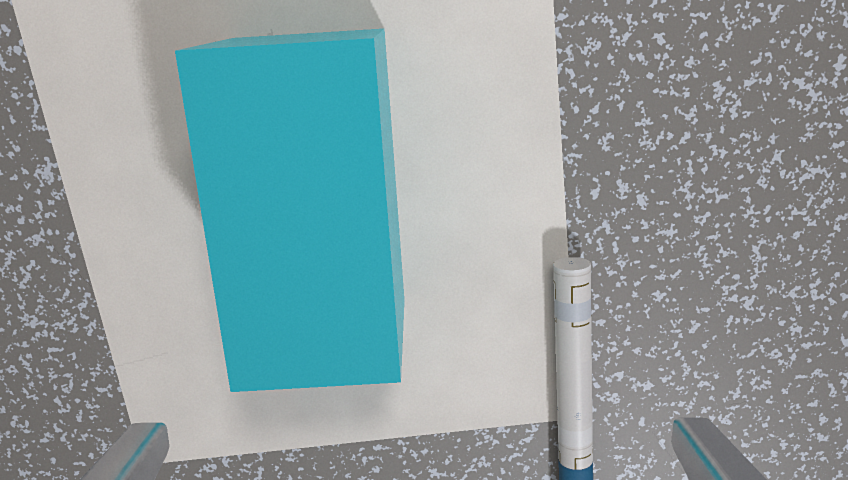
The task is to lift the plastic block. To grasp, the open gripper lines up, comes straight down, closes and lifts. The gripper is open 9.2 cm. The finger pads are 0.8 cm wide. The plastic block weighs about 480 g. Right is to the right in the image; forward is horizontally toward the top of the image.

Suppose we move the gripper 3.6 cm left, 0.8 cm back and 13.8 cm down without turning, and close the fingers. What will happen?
It's held firmly, and lifts cleanly.

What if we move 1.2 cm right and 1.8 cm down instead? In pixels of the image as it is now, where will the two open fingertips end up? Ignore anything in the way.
(255, 385) and (701, 381)
